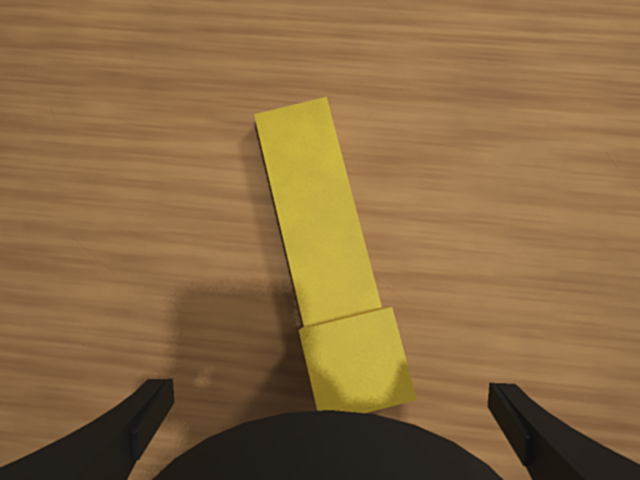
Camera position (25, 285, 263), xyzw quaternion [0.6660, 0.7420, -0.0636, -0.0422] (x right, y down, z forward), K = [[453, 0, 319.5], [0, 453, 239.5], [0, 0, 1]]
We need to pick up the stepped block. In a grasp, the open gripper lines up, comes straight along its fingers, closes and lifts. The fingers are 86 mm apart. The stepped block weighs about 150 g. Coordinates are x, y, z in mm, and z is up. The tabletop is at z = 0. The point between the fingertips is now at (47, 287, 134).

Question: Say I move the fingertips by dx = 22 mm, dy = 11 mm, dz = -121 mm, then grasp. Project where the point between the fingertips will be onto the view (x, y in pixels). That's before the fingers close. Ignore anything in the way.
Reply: (346, 397)

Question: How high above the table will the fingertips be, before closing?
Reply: 13 mm

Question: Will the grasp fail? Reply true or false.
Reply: true
